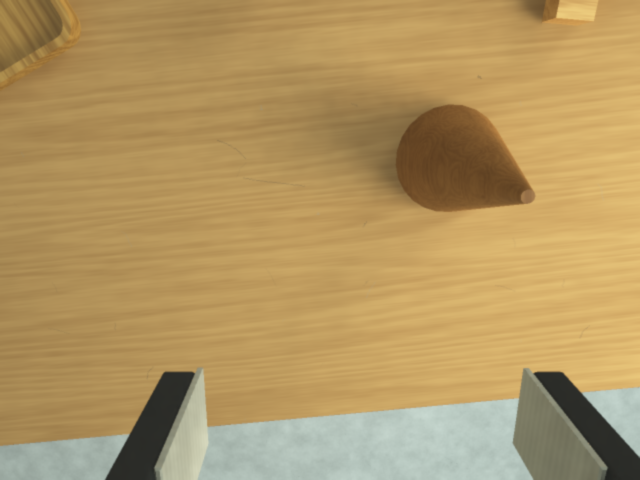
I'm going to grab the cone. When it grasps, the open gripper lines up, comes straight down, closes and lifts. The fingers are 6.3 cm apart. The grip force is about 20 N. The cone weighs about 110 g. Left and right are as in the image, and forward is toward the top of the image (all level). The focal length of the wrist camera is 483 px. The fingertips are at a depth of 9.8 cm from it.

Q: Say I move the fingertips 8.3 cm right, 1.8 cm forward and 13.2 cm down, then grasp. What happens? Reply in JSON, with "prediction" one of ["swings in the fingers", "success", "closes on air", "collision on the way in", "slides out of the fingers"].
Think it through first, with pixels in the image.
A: Open fingertips: [448, 193] and [586, 194]
Their height above the table: 11.4 cm
Way in: clear.
The fingers overlap it by 1.3 cm from their tips.
Width at the pads: 1.2 cm
Once gripped, the pads press on it about 15° from head-on.
Weight: about 110 g
Center of mass: [464, 166], 0.0 cm horizontally from the middle of where it's gripped
The pads can hold that.
Answer: {"prediction": "success"}

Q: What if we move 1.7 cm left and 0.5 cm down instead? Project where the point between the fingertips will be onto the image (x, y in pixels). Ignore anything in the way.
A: [282, 390]

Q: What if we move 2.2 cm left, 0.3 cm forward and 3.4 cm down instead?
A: [267, 319]
